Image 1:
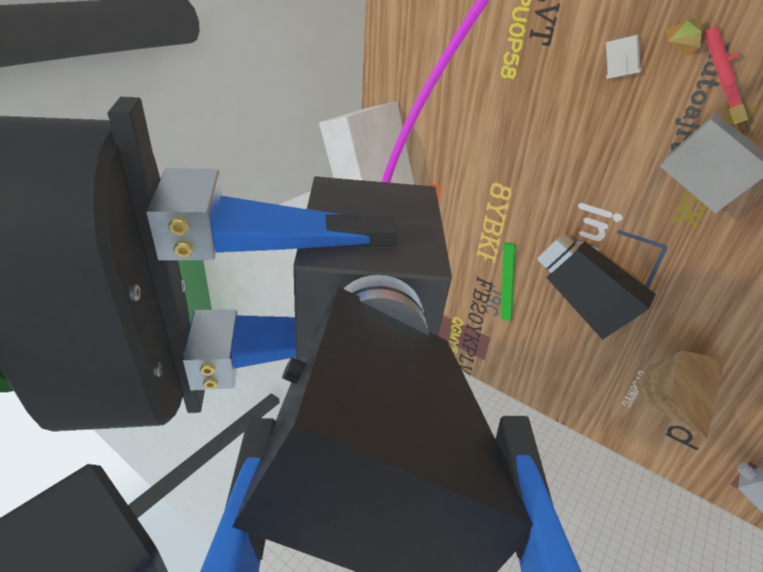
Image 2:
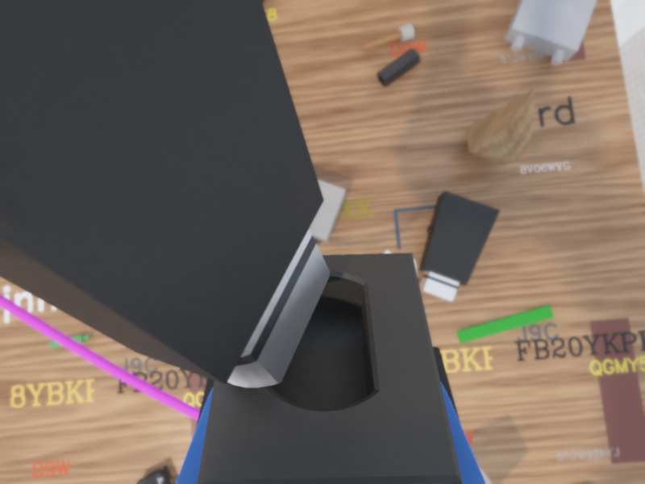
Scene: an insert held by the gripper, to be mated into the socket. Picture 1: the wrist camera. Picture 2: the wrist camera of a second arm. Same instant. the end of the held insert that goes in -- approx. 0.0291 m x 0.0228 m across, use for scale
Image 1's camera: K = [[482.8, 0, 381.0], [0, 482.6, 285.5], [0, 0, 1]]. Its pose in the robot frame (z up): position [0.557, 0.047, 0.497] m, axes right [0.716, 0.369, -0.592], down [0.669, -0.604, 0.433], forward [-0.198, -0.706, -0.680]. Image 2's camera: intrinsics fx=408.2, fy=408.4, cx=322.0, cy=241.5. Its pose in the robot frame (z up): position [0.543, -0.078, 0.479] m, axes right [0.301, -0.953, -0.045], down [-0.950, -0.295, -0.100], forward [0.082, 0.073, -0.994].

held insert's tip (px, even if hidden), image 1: (377, 315)
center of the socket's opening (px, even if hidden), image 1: (376, 323)
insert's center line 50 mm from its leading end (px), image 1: (382, 414)
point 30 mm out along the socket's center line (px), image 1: (376, 394)
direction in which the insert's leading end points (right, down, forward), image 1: [-0.03, -0.39, 0.92]
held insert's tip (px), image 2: (272, 317)
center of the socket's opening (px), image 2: (324, 332)
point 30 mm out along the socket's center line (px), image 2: (321, 233)
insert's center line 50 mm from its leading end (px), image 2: (96, 87)
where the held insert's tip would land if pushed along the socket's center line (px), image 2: (276, 335)
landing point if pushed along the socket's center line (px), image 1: (377, 301)
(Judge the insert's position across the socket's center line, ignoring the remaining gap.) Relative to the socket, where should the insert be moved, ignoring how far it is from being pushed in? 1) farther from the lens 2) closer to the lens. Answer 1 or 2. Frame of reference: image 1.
1
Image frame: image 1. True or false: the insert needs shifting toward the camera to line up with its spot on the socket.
False
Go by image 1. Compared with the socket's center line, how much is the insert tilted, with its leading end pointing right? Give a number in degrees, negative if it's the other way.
-1.3
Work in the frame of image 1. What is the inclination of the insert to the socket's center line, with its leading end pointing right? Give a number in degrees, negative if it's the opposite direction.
-1.3
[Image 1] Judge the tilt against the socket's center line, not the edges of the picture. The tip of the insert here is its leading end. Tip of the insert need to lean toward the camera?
Yes
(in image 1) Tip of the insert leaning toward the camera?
No
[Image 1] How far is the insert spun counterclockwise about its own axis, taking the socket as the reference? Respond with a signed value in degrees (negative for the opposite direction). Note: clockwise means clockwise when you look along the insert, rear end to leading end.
-24.4
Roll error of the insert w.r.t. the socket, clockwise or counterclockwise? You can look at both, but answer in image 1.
clockwise
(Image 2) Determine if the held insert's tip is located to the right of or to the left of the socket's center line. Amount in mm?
left, 10.1 mm
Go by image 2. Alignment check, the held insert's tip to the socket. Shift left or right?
right
